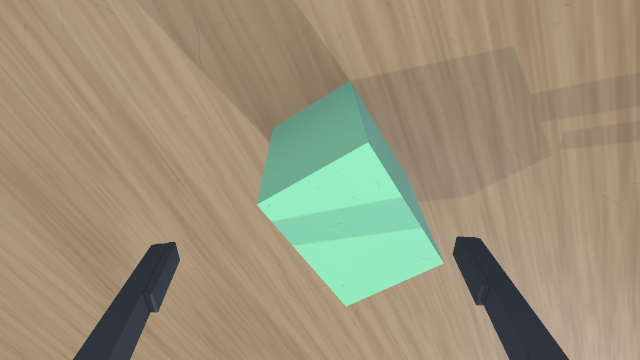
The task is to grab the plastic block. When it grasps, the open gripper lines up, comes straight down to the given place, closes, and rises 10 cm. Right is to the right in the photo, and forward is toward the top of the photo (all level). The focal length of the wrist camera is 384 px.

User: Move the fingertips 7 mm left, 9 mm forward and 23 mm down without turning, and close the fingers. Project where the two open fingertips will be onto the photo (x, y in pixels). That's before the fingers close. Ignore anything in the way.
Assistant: [171, 184] and [415, 179]

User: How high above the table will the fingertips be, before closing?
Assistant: 28 mm

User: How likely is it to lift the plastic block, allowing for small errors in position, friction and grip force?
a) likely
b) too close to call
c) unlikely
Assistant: a

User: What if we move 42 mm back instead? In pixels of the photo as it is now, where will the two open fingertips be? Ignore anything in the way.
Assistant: [200, 341] and [432, 336]

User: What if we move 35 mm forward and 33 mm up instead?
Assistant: [86, 224] and [546, 215]

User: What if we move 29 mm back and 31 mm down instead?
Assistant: [214, 252] and [416, 248]
